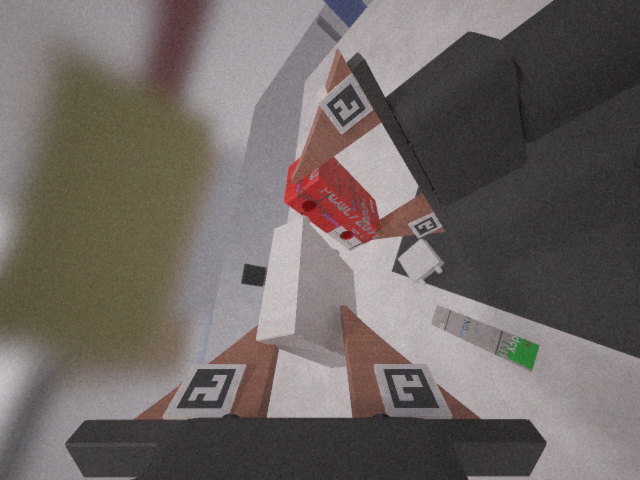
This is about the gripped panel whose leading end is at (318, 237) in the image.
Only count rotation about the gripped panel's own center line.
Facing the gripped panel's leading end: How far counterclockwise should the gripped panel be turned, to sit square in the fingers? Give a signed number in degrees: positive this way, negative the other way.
+31

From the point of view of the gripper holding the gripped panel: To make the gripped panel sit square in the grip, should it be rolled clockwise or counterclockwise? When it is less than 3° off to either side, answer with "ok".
Clockwise

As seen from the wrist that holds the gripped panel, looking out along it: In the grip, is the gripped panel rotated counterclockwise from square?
Yes

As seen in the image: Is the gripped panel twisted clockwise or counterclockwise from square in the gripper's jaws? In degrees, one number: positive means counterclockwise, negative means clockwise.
+31
